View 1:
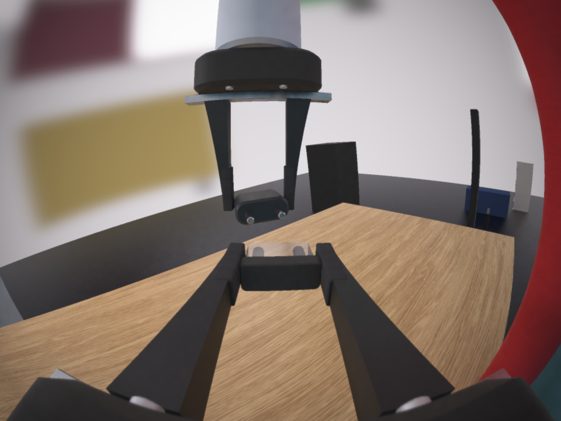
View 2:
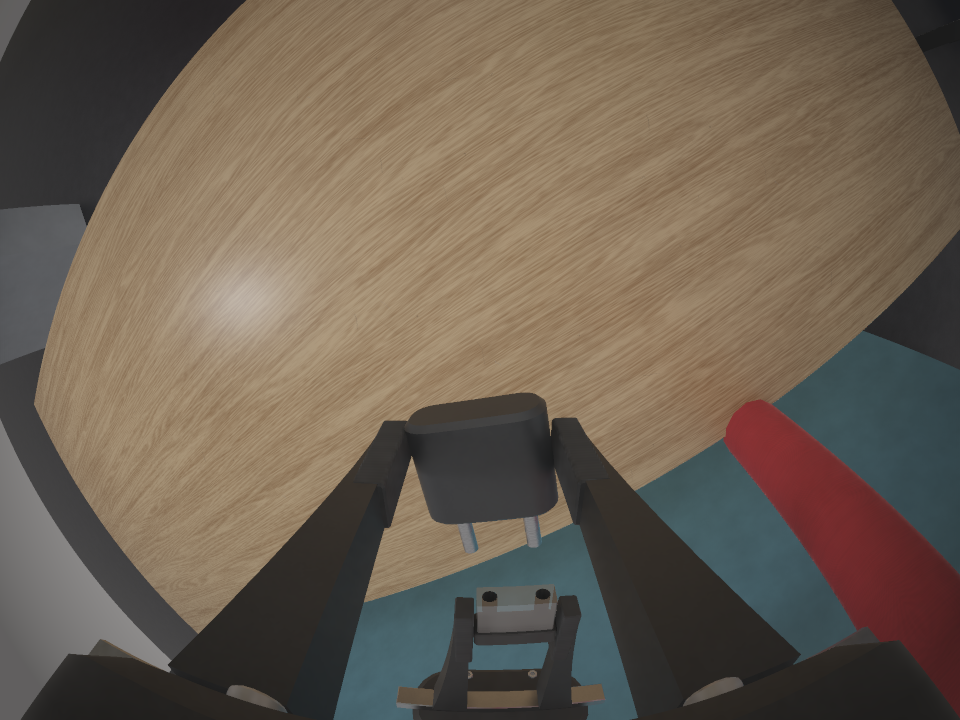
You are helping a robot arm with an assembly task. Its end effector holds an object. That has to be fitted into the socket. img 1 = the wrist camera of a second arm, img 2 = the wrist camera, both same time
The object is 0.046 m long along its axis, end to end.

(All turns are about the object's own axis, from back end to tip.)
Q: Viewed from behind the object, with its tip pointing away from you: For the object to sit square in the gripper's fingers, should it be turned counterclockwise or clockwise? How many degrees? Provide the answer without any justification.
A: 6° counterclockwise
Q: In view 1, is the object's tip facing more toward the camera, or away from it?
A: toward
